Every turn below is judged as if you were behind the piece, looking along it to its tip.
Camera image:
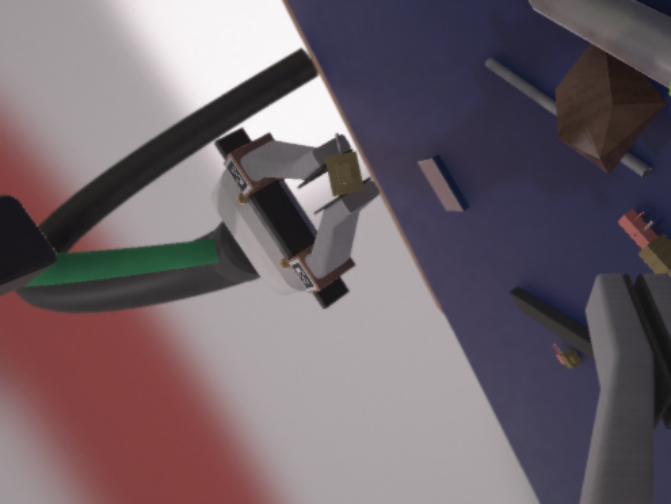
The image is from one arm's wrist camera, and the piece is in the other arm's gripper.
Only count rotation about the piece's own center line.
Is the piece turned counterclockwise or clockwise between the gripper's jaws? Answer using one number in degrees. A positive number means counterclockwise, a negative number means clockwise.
20.9
